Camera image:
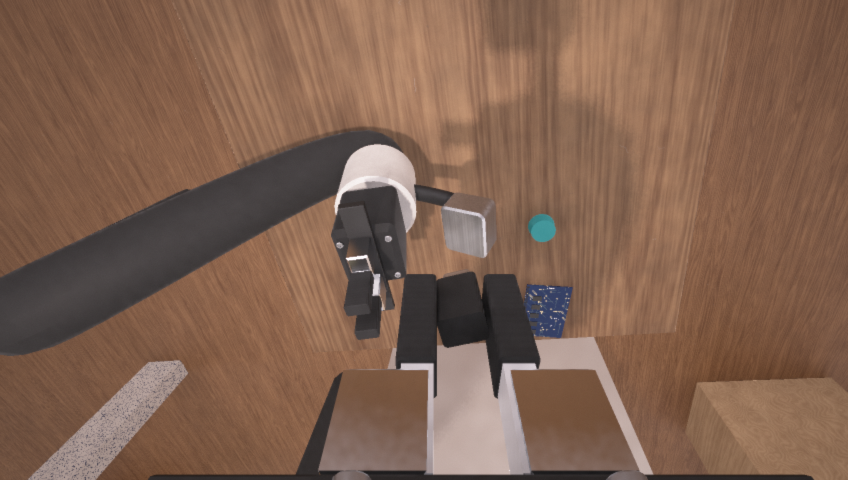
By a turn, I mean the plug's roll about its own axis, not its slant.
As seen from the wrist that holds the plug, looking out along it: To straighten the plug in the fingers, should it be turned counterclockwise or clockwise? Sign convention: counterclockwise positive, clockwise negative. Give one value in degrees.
-14.6
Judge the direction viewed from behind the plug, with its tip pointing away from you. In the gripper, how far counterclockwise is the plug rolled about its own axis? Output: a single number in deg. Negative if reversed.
14.6
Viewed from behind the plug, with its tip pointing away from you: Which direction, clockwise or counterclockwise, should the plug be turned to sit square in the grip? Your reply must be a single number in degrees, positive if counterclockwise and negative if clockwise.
-14.6
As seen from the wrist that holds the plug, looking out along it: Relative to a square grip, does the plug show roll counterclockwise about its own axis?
yes
